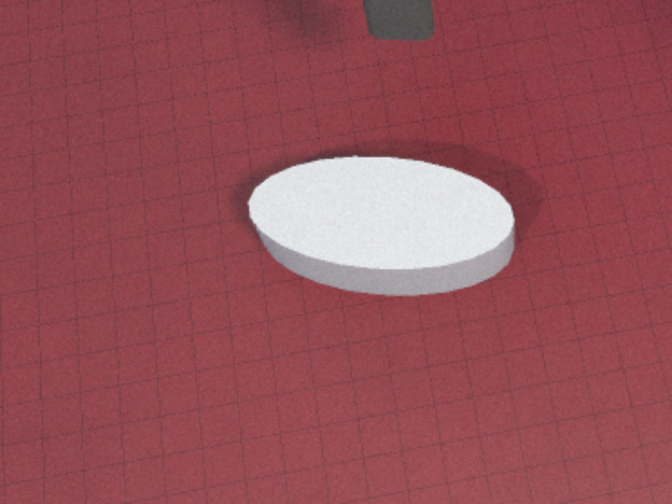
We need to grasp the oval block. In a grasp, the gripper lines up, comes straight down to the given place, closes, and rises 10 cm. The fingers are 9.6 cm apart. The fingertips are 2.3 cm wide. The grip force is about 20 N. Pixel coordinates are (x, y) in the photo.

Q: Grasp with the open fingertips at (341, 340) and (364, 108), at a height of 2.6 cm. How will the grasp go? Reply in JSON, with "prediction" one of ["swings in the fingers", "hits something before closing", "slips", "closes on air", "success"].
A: {"prediction": "success"}
